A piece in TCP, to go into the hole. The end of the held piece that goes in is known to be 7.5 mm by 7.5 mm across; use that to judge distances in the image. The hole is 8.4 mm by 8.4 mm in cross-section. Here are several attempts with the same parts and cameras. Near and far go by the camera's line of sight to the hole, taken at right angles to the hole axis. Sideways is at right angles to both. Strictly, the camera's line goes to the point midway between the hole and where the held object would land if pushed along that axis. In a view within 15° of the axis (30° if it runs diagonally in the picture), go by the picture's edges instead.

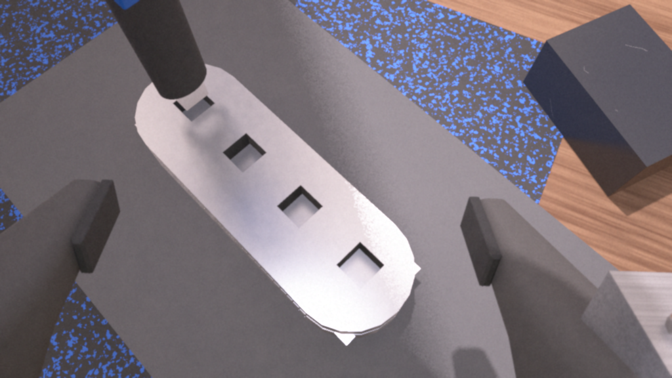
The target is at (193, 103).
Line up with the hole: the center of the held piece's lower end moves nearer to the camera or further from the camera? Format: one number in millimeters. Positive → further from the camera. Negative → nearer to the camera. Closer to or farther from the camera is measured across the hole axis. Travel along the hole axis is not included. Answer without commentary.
0.0
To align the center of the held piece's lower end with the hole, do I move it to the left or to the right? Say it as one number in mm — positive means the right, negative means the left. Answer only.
0.0
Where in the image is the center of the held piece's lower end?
(189, 94)

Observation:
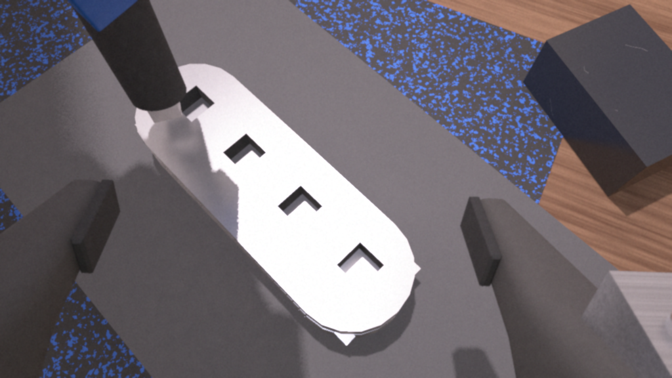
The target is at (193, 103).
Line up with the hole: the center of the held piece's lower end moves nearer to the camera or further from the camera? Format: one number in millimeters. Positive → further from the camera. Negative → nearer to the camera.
1.9
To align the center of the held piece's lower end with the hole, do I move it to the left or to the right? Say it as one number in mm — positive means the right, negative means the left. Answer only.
7.1
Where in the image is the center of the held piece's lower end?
(166, 108)

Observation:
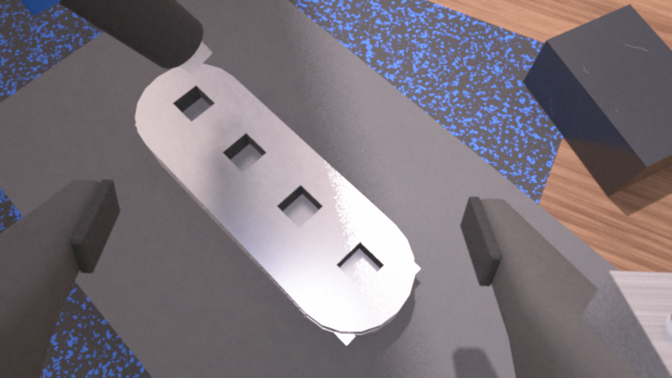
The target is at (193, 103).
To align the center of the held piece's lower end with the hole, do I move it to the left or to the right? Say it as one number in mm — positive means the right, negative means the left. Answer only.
-5.1
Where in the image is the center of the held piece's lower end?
(193, 54)

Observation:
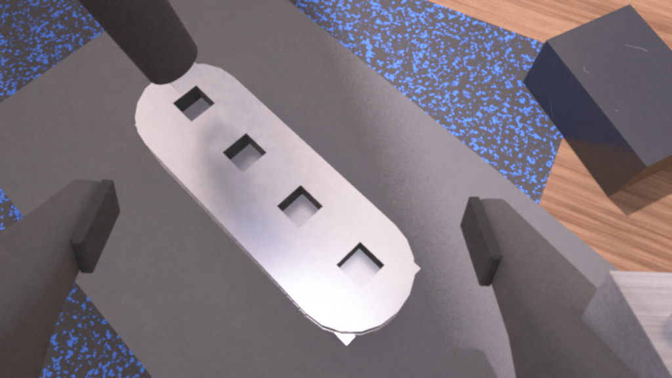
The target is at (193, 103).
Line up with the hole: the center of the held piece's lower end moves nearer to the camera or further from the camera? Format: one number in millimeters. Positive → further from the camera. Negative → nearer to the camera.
2.2
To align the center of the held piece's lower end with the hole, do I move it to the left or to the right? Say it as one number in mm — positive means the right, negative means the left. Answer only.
-0.6
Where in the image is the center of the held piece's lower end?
(183, 76)

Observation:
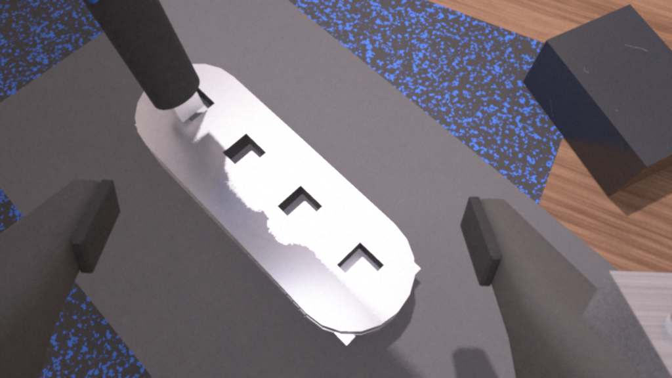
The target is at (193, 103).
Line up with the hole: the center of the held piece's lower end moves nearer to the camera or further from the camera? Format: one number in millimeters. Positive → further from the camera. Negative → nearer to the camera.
0.7
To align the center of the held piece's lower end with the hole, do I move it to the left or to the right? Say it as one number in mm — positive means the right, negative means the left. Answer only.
2.4
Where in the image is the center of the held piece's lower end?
(186, 107)

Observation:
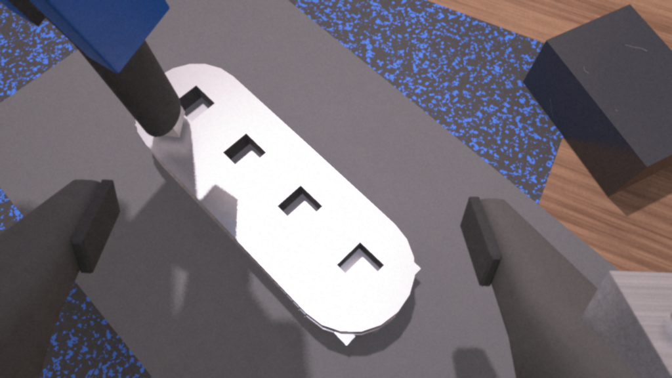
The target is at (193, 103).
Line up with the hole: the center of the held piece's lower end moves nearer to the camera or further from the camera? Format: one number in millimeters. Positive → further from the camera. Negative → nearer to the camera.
3.9
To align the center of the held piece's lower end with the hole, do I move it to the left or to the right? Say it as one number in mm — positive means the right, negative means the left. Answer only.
8.5
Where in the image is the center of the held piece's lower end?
(169, 123)

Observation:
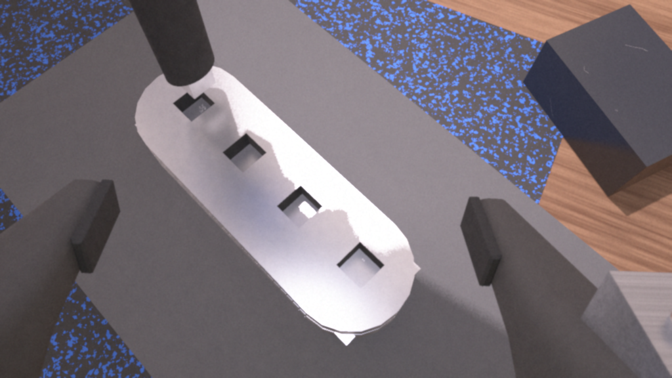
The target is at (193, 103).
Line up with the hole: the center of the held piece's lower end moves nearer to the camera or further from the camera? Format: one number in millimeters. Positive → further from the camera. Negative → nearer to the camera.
-1.0
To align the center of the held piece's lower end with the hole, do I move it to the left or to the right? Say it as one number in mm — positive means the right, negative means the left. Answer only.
-2.9
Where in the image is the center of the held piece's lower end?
(196, 83)
